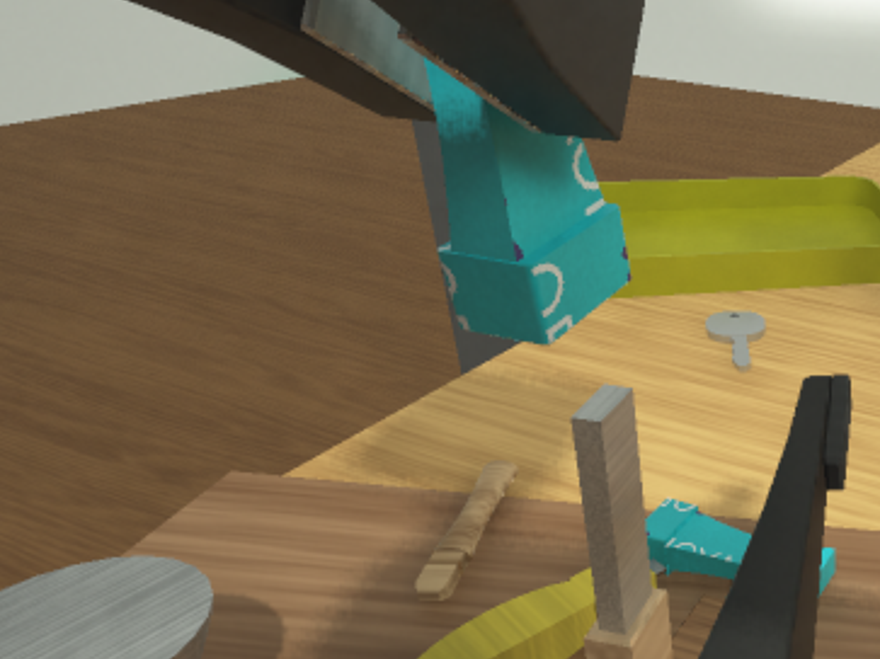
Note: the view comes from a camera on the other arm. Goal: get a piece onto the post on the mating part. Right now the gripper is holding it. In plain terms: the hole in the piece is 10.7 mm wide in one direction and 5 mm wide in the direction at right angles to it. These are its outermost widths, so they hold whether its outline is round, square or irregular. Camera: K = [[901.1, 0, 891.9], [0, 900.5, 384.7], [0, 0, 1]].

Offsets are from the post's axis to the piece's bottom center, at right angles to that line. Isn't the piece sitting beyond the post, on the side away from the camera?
No
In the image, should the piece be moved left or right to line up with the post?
Right
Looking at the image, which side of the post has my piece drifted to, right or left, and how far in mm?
Left, 5.1 mm
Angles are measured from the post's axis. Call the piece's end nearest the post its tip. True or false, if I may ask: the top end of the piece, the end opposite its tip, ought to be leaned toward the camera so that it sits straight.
False
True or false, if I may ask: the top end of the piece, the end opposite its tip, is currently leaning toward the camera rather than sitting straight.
True
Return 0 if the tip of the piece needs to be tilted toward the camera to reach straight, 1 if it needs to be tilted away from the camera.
0
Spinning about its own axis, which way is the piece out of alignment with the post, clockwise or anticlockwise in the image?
It's out clockwise.
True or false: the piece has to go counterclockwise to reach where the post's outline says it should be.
True.
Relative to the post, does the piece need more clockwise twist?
No.
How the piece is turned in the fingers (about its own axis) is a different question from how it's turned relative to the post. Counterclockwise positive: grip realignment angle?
+7°
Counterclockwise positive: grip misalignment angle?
-7°
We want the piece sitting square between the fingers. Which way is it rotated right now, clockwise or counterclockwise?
Right now it's rotated clockwise, by 7°.
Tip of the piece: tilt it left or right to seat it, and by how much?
Left by 4°
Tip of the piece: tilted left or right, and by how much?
Right by 4°
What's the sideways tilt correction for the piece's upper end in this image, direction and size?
Right, 4°
